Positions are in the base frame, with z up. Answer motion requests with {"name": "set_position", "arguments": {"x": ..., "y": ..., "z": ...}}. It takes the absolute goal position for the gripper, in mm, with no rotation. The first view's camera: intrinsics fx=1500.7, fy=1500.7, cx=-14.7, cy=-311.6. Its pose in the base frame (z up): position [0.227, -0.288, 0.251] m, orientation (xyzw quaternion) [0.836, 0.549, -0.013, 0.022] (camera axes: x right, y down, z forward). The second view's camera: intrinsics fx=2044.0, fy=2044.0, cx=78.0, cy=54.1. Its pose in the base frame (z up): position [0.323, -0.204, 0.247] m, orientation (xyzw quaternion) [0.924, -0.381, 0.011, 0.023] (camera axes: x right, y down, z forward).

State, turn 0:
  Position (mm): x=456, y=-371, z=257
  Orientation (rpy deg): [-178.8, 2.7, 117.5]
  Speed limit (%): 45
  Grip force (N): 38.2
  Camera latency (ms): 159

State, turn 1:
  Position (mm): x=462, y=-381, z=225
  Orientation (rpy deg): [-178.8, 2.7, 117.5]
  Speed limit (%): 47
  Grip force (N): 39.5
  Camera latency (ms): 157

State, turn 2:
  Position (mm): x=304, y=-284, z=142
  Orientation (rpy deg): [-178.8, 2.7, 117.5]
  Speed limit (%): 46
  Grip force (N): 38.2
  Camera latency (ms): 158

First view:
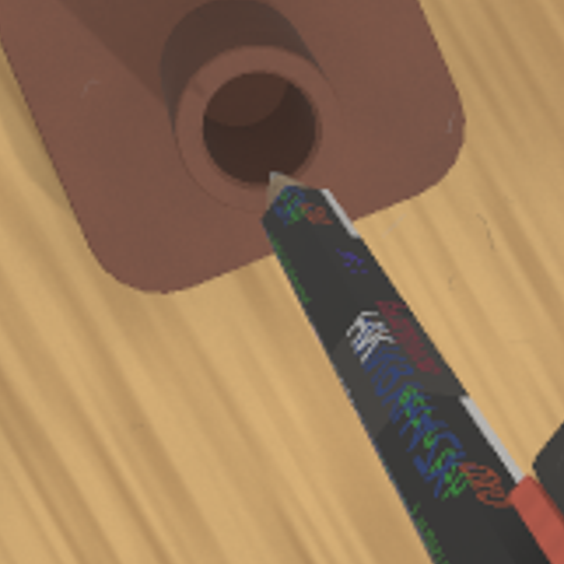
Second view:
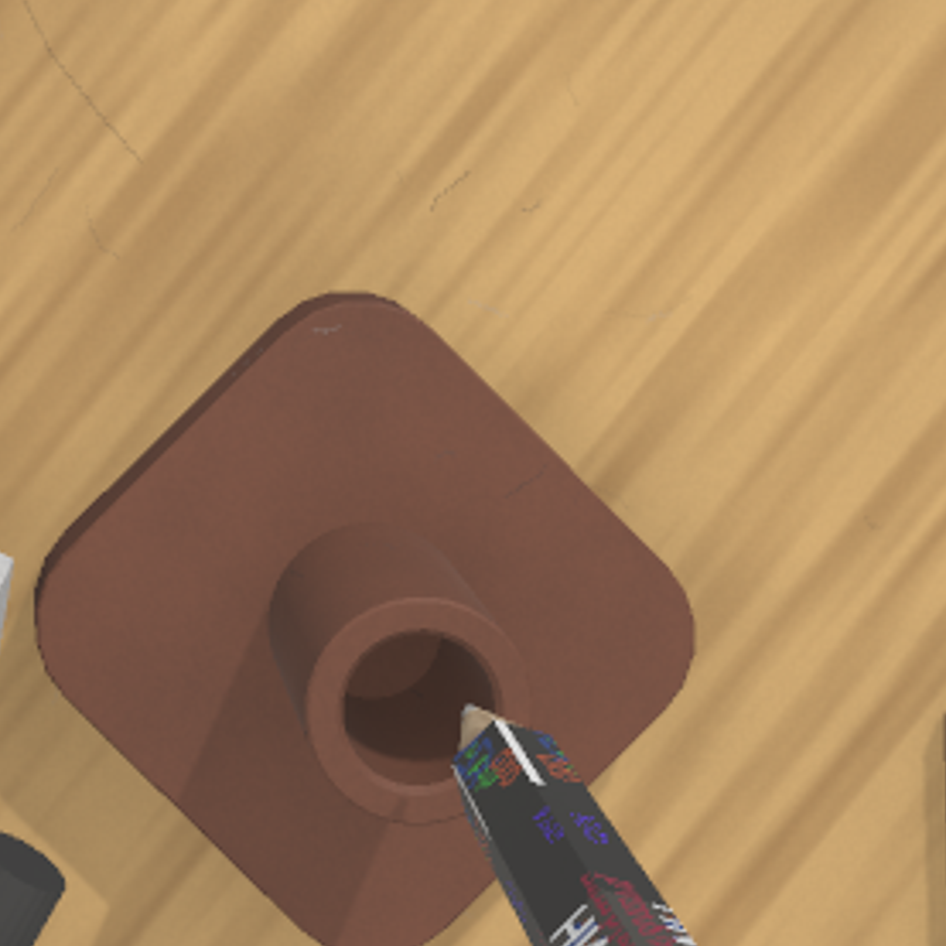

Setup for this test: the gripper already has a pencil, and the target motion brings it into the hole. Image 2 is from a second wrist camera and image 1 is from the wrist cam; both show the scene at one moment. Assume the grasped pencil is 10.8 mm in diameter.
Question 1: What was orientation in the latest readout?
[-178.8, 2.7, 117.5]
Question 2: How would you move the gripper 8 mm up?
{"name": "set_position", "arguments": {"x": 304, "y": -284, "z": 150}}
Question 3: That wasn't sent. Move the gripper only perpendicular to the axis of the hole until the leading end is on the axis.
{"name": "set_position", "arguments": {"x": 300, "y": -283, "z": 142}}
